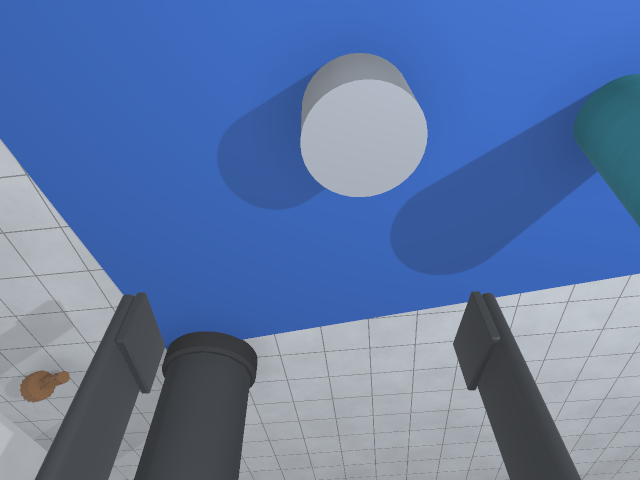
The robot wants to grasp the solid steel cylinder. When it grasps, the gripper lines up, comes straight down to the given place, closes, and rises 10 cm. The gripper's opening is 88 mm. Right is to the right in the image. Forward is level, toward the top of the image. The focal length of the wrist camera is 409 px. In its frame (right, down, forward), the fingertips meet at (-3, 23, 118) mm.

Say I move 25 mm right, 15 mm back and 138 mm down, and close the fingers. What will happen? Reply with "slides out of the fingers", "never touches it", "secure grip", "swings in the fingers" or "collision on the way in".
secure grip
